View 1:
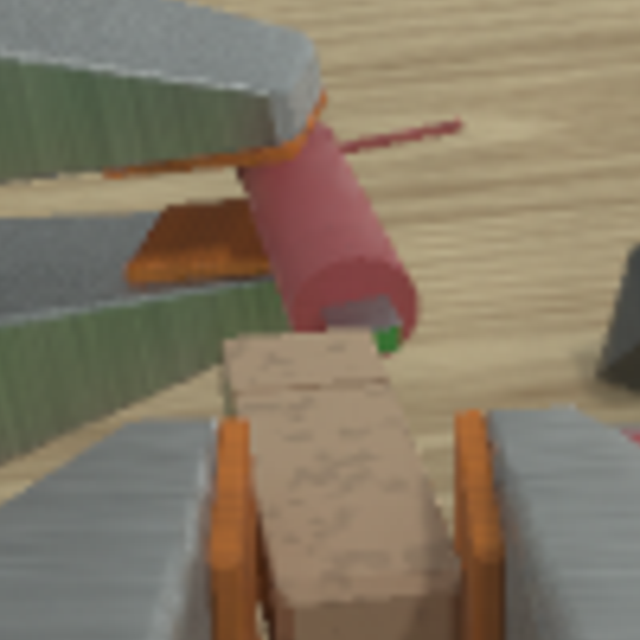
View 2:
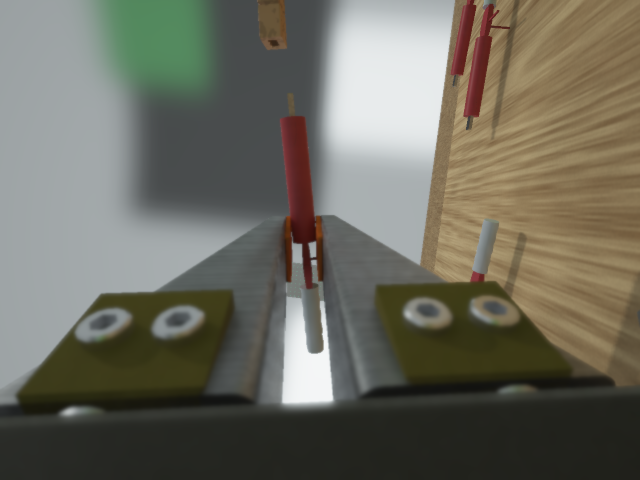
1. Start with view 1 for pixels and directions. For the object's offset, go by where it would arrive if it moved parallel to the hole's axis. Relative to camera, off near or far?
Far

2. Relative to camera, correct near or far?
Near

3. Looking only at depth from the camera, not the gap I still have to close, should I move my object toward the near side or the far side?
Toward the near side.

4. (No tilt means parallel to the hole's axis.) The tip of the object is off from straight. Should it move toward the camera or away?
away

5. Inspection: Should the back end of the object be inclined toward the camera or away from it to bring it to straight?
The back end should be inclined 3° toward the camera.

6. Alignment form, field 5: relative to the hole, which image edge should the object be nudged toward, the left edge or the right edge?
Left edge

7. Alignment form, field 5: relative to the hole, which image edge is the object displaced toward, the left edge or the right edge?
Right edge
